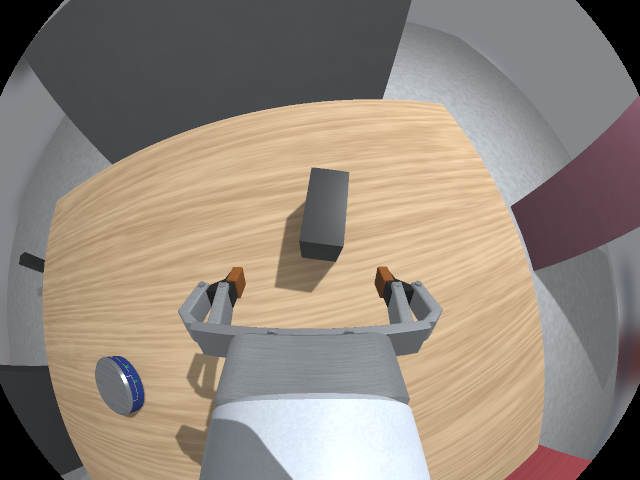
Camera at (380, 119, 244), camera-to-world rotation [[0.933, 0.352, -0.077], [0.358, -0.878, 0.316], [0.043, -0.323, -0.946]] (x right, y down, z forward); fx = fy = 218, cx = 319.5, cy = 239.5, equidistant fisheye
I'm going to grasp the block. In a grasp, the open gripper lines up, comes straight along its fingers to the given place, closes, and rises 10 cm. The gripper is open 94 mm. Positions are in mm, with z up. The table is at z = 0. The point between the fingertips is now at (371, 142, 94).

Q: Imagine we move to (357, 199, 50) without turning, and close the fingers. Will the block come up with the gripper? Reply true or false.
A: true
